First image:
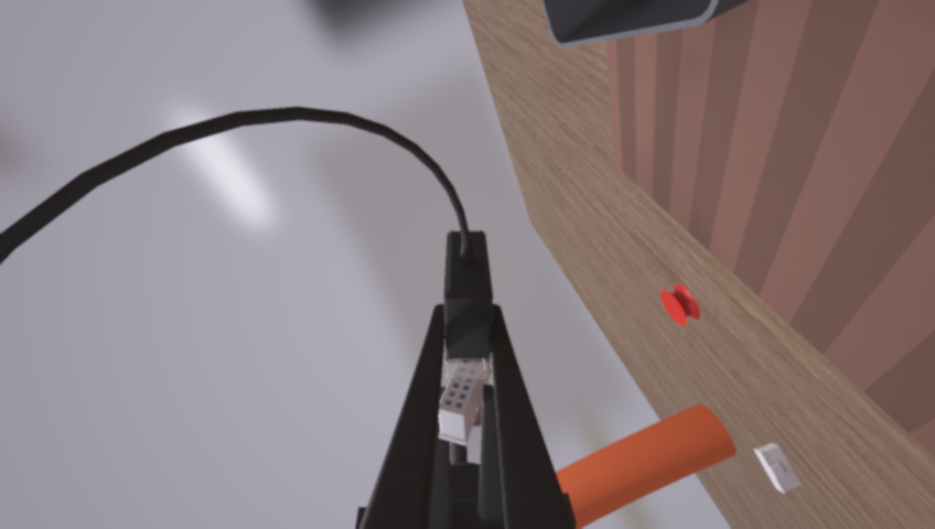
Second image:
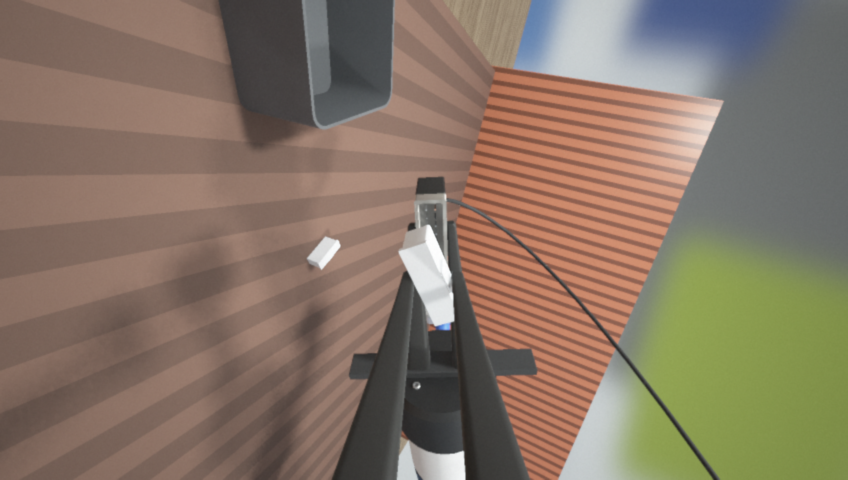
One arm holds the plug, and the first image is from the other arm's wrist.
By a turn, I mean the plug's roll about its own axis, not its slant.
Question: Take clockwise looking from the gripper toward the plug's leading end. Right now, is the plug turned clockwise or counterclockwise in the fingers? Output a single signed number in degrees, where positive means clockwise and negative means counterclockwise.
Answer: -22
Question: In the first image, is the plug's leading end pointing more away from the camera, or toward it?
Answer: Toward
